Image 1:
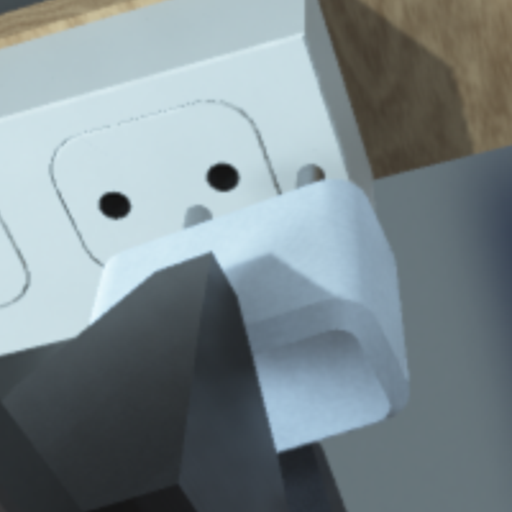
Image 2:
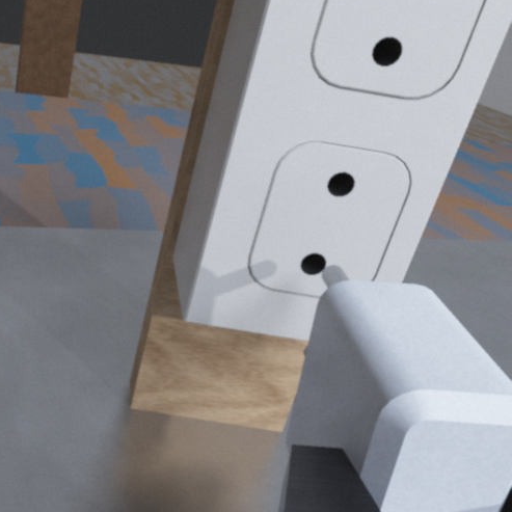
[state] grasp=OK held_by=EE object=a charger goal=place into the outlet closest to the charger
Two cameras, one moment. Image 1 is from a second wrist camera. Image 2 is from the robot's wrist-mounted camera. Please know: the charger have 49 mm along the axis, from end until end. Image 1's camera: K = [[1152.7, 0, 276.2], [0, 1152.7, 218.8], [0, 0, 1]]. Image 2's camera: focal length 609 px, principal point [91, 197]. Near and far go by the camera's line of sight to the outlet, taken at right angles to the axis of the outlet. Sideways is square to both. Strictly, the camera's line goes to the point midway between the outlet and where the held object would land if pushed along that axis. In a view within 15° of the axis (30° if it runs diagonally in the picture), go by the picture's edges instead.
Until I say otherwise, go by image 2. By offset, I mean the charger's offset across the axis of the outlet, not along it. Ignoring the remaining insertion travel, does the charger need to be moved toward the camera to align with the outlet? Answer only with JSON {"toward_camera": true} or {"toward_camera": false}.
{"toward_camera": true}
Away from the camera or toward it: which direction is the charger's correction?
Toward the camera.
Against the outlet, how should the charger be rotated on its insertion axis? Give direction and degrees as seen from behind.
Clockwise 6°
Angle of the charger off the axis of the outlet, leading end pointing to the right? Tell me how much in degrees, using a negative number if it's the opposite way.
0
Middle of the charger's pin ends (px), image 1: [254, 195]
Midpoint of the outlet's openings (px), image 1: [168, 191]
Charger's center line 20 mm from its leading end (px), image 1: [248, 270]
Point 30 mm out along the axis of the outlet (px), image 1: [147, 301]
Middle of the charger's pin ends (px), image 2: [322, 312]
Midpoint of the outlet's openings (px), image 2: [326, 225]
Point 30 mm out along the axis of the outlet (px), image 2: [382, 303]
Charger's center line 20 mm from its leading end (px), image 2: [356, 376]
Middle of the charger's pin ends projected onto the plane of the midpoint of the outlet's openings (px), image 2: [309, 288]
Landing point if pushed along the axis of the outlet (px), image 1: [256, 163]
